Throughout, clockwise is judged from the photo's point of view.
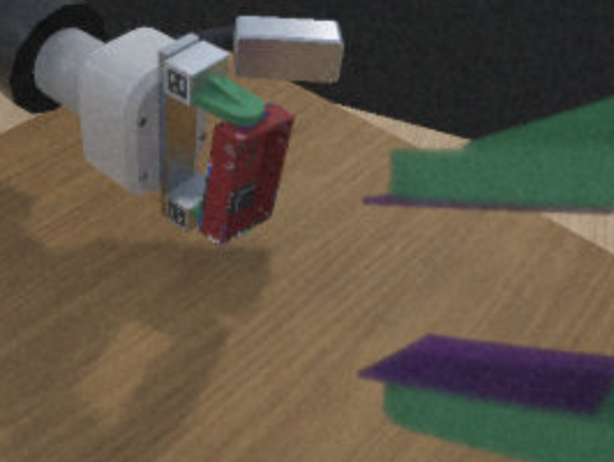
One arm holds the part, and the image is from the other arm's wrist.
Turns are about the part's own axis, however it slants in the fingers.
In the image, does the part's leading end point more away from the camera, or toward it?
Toward
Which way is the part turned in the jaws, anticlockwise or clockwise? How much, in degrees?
Clockwise, 8 deg
